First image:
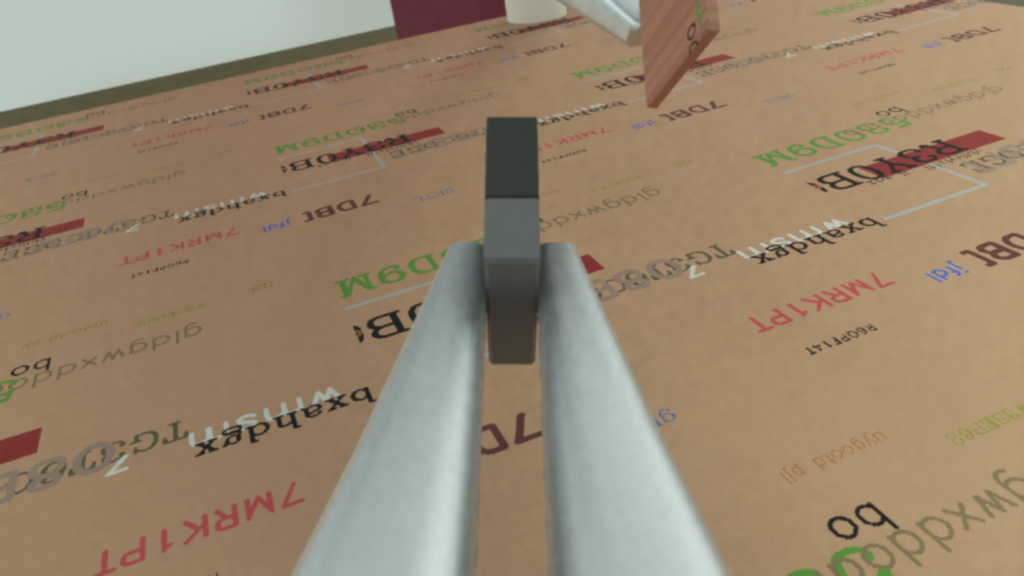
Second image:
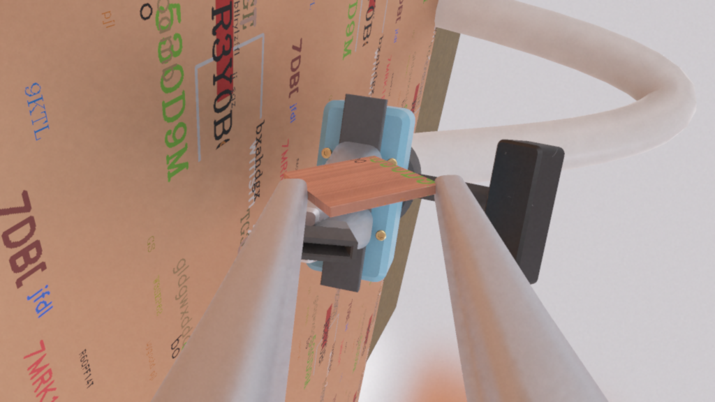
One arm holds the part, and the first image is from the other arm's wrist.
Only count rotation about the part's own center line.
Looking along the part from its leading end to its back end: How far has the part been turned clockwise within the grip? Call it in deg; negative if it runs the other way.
4
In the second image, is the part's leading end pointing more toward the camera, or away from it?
away
